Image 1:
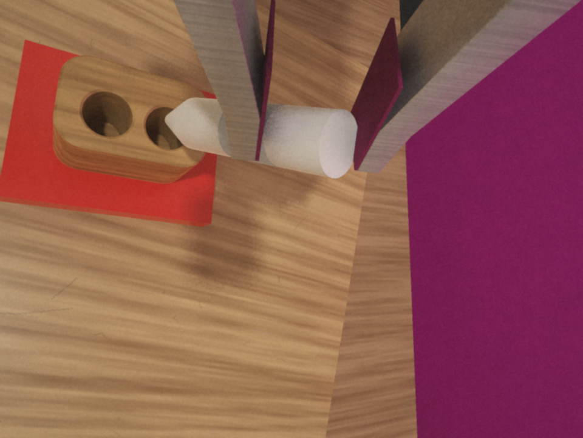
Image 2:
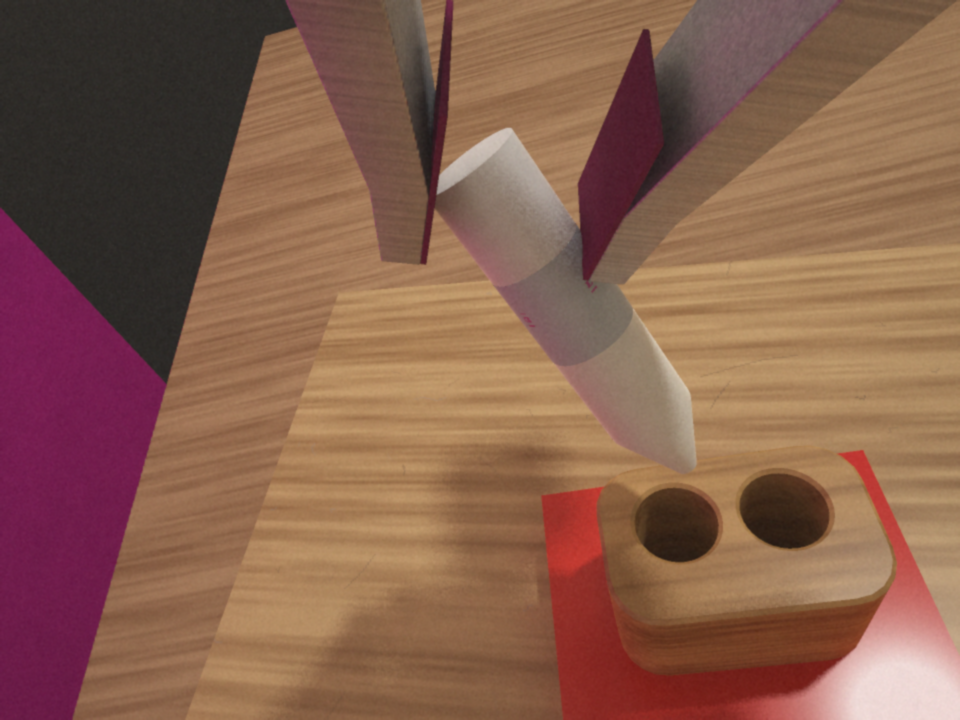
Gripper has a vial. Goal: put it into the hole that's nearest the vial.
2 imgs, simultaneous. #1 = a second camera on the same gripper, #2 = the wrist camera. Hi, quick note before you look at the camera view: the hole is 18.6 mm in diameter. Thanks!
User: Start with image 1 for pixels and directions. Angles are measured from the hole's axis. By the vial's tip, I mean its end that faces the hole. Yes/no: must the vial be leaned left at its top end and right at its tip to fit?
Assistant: yes
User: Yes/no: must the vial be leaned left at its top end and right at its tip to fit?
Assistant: yes
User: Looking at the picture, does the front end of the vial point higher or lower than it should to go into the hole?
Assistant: higher
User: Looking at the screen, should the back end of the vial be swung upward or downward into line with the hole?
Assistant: upward
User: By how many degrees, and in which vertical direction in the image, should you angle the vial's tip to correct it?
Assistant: 18° down
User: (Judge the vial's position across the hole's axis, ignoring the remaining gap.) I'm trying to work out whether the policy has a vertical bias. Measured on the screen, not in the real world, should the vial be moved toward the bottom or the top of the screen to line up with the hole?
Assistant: Top
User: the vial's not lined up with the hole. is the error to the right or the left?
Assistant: to the left
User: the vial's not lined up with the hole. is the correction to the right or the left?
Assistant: to the right
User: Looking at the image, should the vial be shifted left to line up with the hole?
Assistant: No
